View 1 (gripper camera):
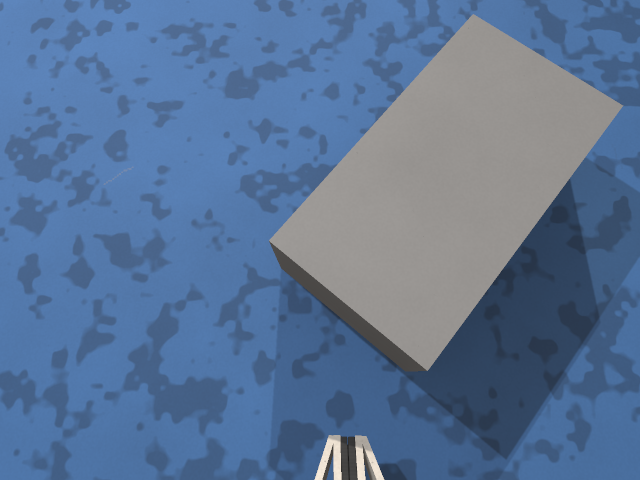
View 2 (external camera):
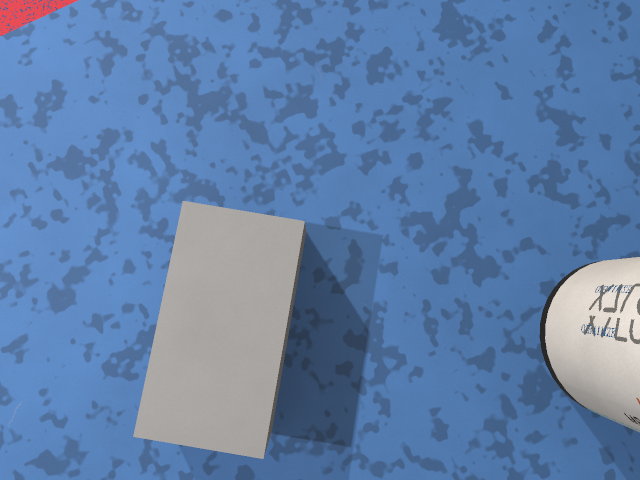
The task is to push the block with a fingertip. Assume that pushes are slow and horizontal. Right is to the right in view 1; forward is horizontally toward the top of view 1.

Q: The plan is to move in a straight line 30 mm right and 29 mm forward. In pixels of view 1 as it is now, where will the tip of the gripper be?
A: (447, 333)

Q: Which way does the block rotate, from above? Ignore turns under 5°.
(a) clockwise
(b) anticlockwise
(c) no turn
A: b
